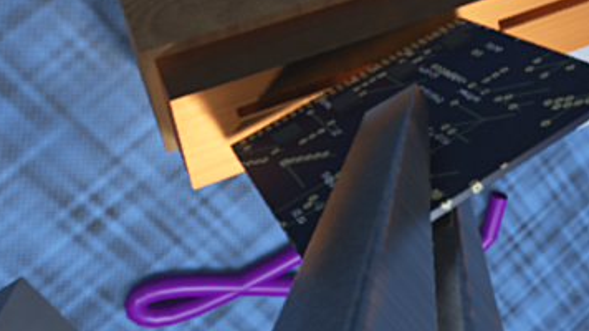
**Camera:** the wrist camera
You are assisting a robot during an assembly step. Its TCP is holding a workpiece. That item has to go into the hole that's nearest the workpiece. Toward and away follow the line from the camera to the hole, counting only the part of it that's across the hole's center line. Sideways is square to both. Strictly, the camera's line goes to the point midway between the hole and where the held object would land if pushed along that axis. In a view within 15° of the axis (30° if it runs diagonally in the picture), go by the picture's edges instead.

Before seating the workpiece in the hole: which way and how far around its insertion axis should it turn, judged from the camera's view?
clockwise 10°
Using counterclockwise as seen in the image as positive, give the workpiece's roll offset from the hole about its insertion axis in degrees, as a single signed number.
10
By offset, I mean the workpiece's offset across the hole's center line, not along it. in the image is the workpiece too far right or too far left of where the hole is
too far left
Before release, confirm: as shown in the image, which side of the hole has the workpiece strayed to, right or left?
Left
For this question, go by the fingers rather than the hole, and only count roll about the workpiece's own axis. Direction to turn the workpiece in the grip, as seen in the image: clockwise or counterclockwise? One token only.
counterclockwise
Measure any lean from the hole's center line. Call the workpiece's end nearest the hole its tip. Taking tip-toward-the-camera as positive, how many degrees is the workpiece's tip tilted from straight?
-9 degrees
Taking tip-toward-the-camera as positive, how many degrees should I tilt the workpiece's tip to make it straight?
9 degrees
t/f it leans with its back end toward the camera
true
